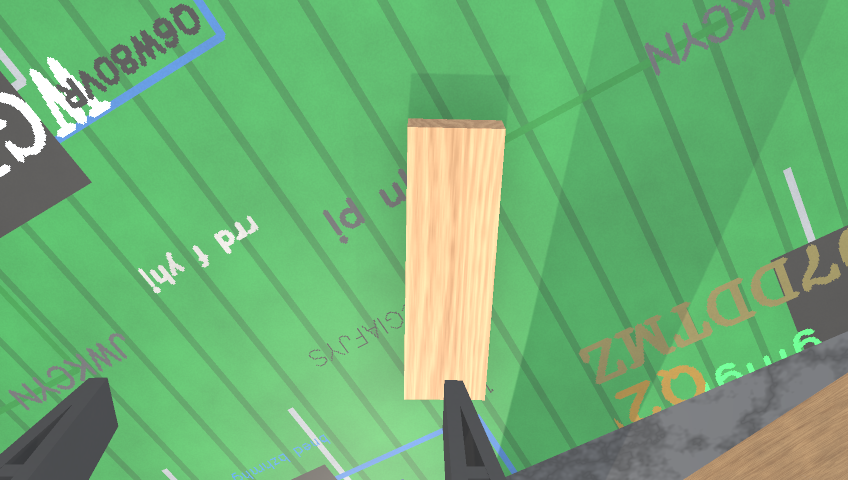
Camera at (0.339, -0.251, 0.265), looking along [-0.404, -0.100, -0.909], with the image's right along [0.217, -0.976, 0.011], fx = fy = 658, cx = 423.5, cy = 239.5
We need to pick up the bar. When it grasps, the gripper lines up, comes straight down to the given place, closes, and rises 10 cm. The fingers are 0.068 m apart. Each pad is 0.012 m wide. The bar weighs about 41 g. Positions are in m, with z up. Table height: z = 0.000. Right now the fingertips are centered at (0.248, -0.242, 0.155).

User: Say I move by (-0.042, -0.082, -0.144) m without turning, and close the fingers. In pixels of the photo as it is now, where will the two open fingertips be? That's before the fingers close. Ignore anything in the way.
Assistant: (435, 298) and (588, 300)

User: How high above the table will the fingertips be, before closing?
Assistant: 0.011 m

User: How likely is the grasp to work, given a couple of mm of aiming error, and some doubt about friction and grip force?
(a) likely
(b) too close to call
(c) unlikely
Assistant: c
